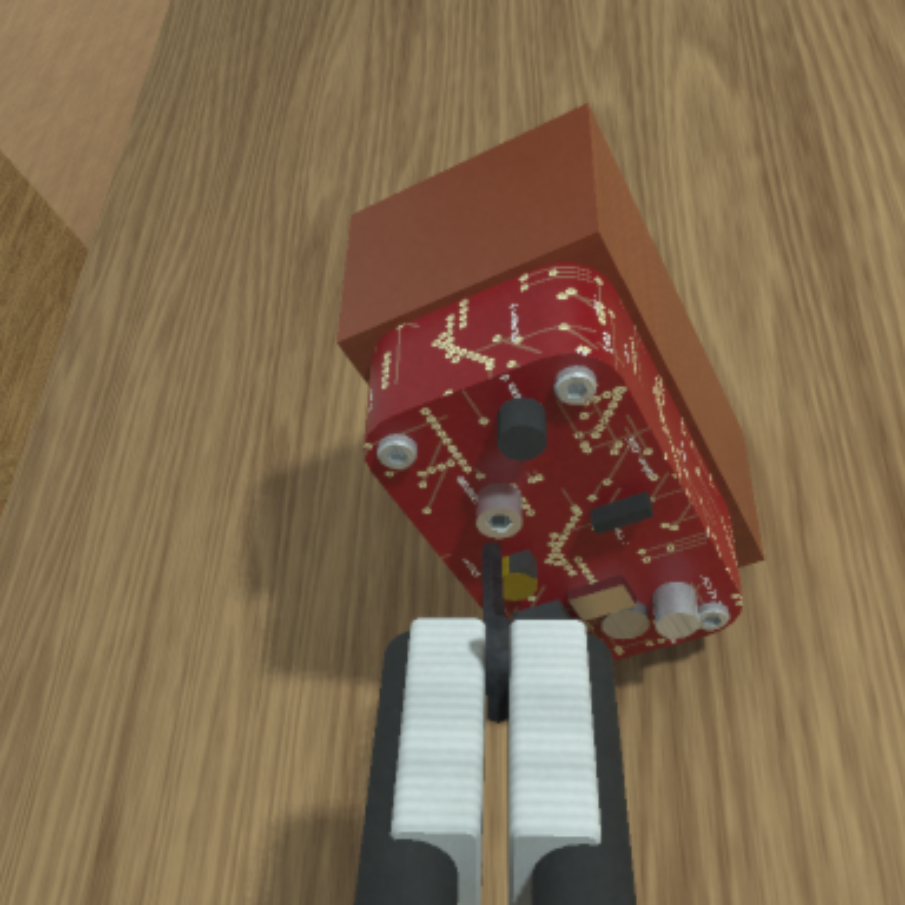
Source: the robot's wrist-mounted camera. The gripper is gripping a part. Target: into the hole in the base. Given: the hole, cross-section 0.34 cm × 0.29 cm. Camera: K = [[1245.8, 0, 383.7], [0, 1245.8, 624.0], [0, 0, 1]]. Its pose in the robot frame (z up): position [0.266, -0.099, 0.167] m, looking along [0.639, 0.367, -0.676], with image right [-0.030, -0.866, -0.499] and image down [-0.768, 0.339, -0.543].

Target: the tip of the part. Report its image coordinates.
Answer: (491, 550)

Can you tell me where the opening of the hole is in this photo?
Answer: (499, 523)

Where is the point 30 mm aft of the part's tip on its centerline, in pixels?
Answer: (497, 688)

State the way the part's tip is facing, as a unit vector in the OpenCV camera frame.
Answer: [0.05, -0.58, 0.81]

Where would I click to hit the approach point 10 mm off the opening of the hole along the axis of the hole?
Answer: (499, 579)

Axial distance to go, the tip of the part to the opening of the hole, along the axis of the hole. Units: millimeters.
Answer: 4.5 mm

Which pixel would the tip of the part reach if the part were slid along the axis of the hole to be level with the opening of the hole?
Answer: (491, 525)

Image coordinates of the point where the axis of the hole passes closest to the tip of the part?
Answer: (499, 547)

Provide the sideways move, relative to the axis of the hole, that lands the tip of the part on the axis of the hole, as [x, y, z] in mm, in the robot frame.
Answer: [-0.1, -1.2, -0.1]

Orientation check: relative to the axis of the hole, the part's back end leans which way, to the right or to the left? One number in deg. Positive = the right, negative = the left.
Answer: 2

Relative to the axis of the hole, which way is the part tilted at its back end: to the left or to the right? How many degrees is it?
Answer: Right, 2 degrees

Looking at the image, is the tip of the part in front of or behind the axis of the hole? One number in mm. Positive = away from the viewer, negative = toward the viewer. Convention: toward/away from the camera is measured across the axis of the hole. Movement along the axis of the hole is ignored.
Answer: 0.5

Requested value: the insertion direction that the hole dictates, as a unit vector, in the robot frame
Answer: [1.00, -0.10, 0.00]

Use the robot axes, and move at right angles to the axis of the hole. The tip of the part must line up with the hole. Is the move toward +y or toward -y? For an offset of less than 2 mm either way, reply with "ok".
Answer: ok

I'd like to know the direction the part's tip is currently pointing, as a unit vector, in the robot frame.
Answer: [0.97, 0.06, -0.25]

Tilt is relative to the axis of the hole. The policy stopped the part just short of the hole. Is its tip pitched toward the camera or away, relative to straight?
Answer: Its tip is pitched away from the camera.

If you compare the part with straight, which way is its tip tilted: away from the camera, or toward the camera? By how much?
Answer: Away from the camera, 17 degrees

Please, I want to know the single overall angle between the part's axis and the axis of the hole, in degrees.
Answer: 17 degrees
